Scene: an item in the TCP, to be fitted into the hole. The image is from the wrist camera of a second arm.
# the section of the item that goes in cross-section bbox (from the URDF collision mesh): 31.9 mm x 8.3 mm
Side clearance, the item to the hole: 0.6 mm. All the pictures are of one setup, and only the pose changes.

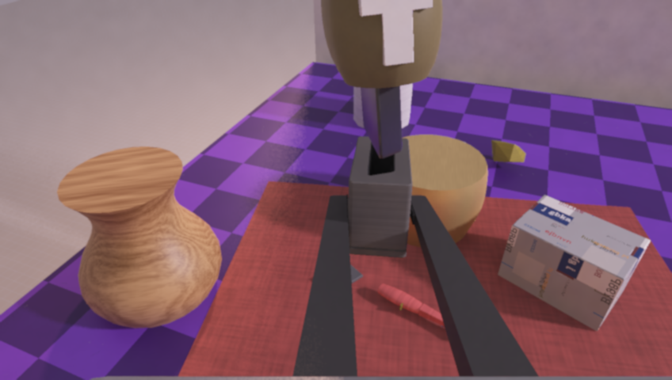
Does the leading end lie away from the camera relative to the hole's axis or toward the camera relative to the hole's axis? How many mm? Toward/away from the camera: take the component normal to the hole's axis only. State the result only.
Toward, 7 mm
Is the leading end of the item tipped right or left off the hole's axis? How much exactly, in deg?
Right, 5.9°
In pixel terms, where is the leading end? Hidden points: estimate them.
(382, 140)

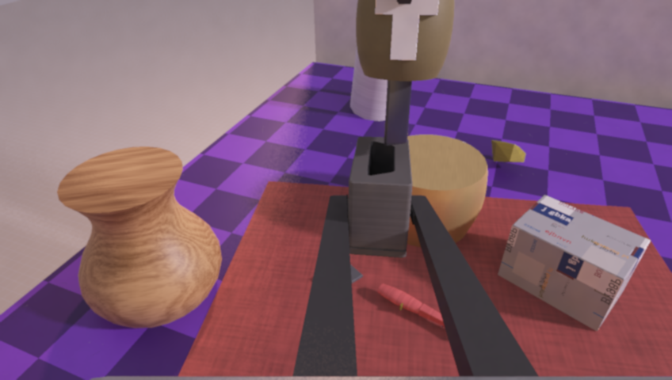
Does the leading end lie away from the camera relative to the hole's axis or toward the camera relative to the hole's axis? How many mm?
Away, 11 mm
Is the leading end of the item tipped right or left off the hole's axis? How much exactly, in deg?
Left, 0.2°
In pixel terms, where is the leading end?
(395, 133)

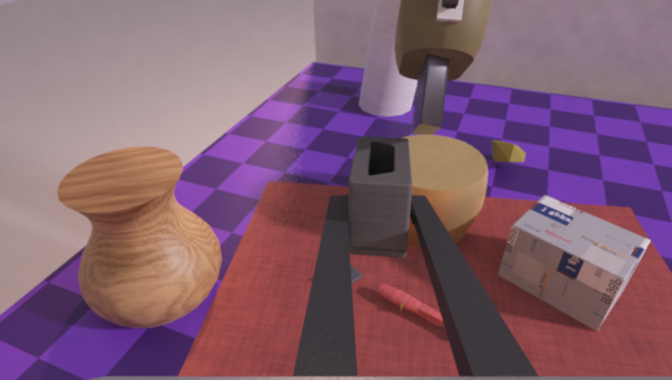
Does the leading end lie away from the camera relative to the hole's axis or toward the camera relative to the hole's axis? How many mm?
Away, 12 mm
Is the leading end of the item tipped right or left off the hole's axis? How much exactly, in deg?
Left, 2.2°
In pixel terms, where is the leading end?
(425, 130)

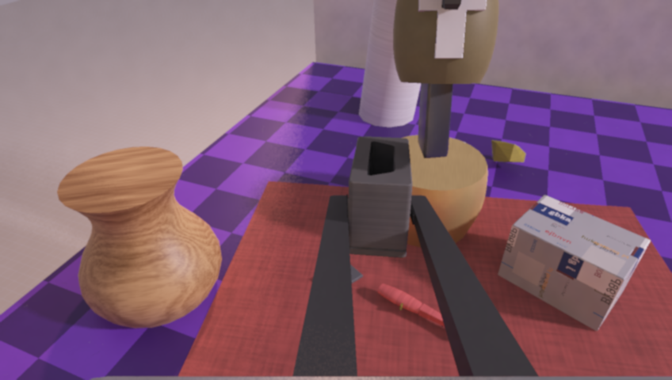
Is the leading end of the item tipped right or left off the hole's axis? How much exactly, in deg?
Right, 1.7°
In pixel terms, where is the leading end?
(432, 150)

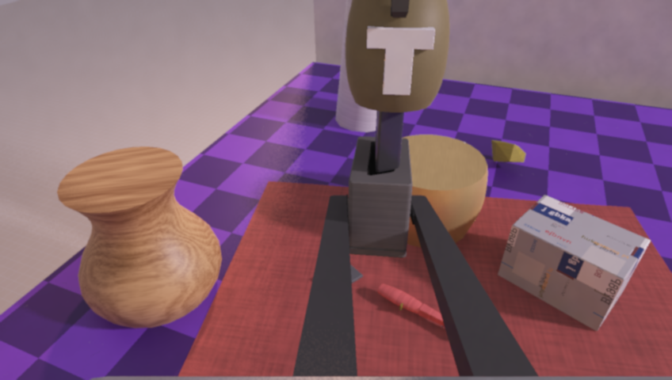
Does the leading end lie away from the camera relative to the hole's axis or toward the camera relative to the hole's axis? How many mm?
Away, 2 mm
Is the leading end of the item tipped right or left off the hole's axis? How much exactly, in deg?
Left, 0.5°
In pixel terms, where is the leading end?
(386, 154)

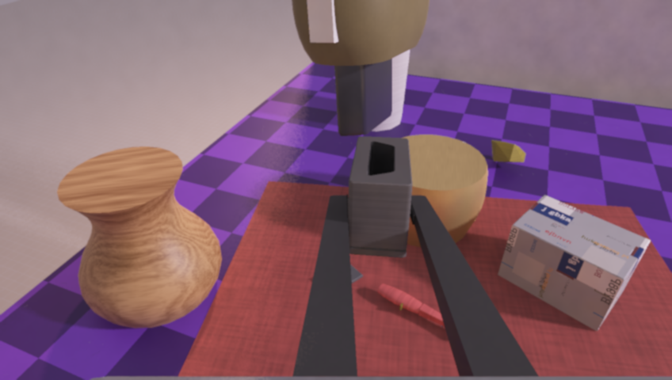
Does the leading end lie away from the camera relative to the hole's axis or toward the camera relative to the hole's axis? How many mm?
Toward, 4 mm
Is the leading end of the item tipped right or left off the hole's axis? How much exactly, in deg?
Right, 3.5°
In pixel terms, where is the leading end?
(369, 123)

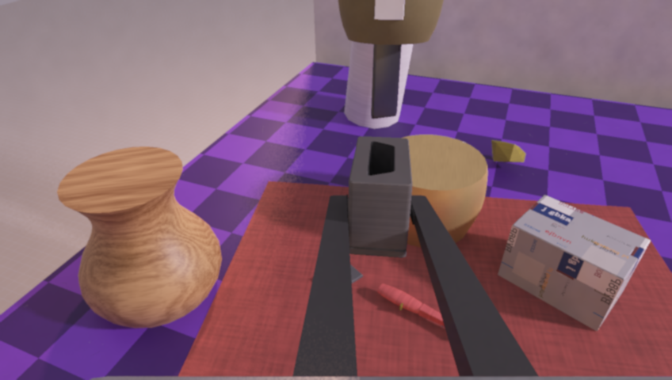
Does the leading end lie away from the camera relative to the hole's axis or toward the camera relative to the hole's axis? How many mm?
0 mm
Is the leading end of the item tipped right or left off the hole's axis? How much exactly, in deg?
0.0°
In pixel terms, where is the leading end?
(384, 106)

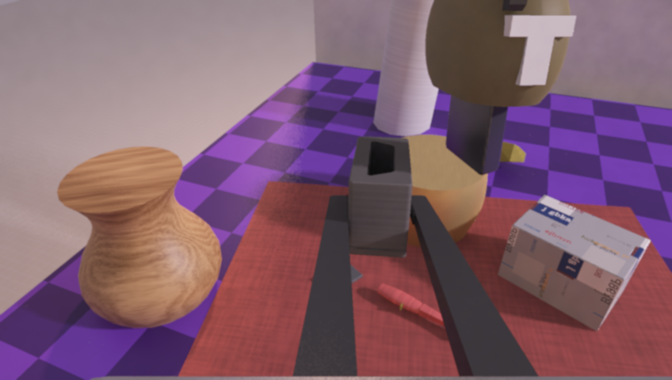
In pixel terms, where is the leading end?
(472, 159)
